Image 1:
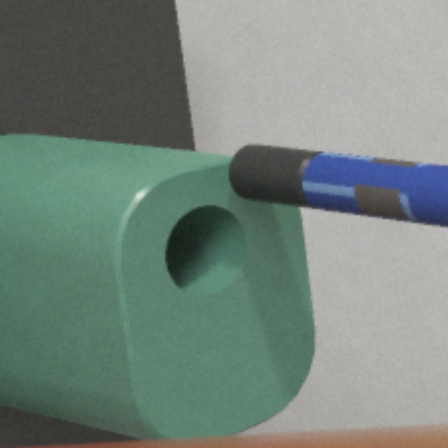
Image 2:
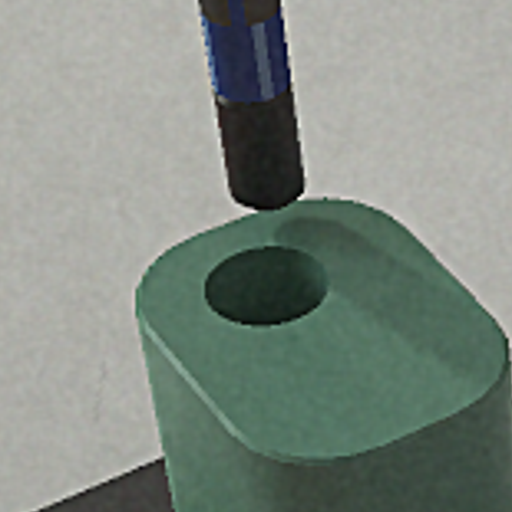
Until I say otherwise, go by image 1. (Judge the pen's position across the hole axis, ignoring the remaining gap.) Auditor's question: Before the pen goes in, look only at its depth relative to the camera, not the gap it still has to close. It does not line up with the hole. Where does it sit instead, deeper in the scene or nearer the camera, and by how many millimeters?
Deeper in the scene, 2.0 mm

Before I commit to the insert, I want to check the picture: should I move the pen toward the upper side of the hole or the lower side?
Move it toward the lower side in the picture.

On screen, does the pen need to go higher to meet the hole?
No

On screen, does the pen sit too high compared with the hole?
Yes
